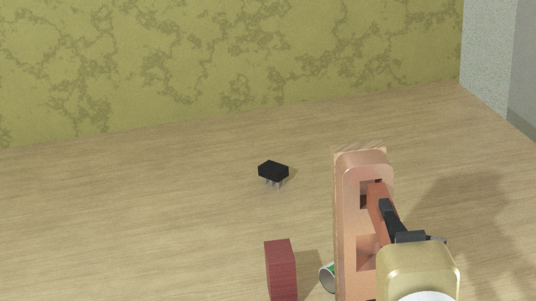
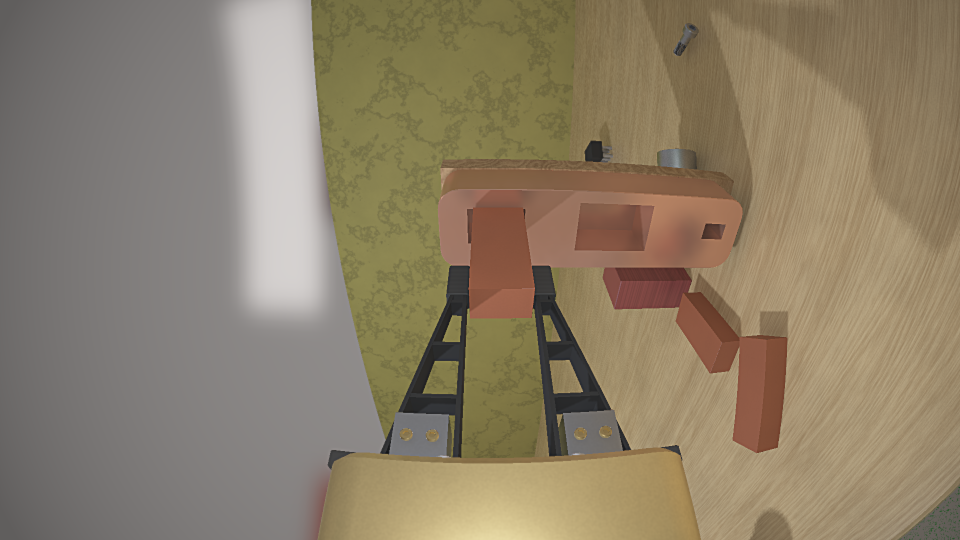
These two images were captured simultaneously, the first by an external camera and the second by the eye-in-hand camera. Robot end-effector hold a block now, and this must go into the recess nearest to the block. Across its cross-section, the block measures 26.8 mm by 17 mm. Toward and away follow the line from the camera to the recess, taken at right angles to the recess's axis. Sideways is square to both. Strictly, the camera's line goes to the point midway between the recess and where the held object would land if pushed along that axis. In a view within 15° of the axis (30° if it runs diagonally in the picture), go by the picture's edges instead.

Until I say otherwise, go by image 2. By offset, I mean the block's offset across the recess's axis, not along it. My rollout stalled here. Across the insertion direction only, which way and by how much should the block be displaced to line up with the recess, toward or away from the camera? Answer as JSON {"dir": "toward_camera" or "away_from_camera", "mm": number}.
{"dir": "away_from_camera", "mm": 4.1}

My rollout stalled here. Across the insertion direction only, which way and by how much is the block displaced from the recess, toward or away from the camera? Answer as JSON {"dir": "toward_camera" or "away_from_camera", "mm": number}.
{"dir": "toward_camera", "mm": 4.1}

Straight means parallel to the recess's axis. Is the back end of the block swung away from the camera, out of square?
Yes

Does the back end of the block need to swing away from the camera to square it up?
No

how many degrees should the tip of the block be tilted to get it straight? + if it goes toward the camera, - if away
-4°

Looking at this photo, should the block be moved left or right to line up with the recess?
It should be moved left.

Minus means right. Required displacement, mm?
1.1 mm

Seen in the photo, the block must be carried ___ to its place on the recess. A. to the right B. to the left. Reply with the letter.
B
